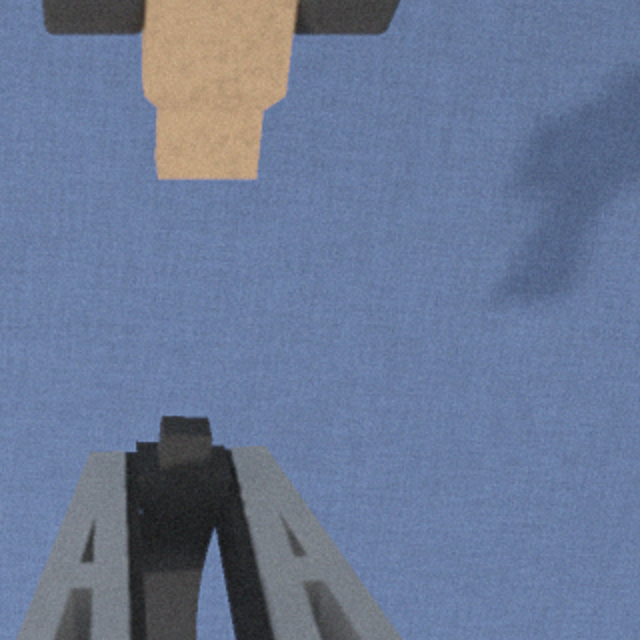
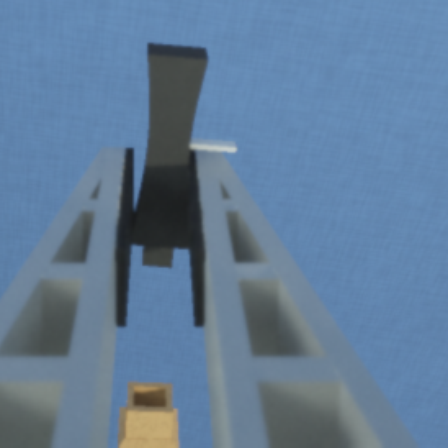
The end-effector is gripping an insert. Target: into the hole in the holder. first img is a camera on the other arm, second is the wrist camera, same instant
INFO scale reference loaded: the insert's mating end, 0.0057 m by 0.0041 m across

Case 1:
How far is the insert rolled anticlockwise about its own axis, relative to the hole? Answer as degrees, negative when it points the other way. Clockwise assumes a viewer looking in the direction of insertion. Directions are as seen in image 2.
0
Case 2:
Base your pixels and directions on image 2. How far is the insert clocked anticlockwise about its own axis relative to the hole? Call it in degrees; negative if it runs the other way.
0
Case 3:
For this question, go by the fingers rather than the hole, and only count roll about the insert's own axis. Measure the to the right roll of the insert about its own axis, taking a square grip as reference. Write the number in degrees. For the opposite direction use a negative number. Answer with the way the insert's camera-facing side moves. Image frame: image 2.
0
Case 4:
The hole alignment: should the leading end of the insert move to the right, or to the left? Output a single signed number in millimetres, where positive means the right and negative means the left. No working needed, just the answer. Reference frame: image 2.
0.0
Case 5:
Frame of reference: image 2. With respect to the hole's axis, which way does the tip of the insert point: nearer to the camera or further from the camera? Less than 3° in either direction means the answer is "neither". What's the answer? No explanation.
neither
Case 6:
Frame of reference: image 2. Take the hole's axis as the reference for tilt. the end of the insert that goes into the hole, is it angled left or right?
left
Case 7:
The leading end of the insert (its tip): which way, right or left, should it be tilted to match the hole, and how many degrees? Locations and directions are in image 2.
Right, 2°
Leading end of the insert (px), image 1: (186, 425)
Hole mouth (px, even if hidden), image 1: (203, 168)
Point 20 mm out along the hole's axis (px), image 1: (191, 354)
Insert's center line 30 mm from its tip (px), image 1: (164, 608)
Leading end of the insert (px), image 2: (156, 260)
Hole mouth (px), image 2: (149, 396)
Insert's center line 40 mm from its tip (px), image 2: (176, 59)
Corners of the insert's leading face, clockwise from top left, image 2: (142, 253), (171, 255), (171, 268), (141, 266)
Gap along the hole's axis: 29.5 mm
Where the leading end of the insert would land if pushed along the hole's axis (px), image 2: (149, 395)
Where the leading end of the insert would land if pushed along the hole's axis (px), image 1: (203, 167)
